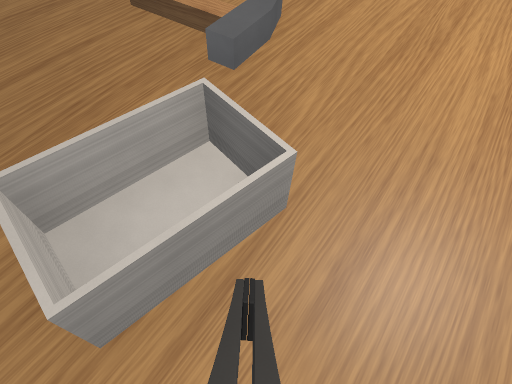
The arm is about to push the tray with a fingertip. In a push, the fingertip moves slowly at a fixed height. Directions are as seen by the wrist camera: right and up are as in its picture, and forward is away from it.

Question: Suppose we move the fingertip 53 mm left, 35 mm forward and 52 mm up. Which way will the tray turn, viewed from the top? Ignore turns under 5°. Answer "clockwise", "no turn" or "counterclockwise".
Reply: no turn
